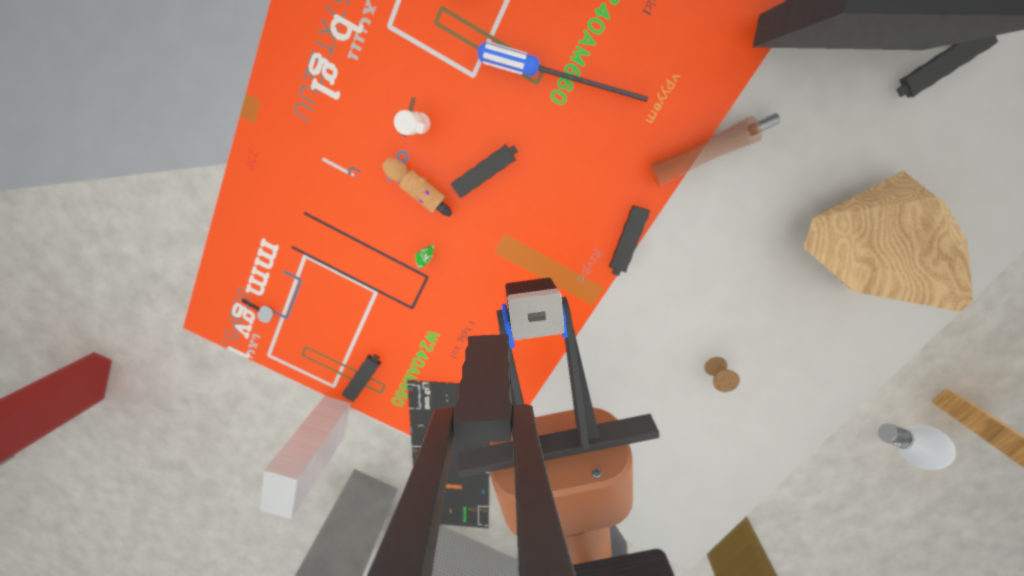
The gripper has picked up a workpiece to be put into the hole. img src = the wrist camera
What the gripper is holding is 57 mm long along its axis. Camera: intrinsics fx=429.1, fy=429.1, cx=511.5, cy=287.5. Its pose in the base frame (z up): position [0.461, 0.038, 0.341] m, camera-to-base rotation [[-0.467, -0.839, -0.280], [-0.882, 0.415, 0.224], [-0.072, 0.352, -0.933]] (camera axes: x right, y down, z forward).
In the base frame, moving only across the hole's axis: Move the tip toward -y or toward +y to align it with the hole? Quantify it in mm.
-y, 18.3 mm
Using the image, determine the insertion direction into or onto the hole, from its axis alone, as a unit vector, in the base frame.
[0.00, 0.16, -0.99]
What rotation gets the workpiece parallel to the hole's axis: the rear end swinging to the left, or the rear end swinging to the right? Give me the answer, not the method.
Right
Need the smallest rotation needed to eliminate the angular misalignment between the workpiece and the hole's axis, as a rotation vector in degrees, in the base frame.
[2, -1, 0]
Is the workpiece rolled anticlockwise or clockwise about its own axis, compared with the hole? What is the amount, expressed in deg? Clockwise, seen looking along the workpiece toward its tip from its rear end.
Clockwise, 5°
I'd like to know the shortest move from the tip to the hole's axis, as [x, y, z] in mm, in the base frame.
[-5.9, -18.3, -3.0]
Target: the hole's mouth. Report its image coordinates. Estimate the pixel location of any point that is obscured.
(537, 316)
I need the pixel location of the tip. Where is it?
(488, 338)
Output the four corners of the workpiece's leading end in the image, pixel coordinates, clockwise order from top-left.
(480, 334), (497, 334), (497, 341), (480, 341)
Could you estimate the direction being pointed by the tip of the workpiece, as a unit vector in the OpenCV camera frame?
[-0.02, -0.28, 0.96]
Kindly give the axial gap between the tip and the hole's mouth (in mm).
11.5 mm
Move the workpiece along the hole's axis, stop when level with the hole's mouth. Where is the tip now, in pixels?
(488, 326)
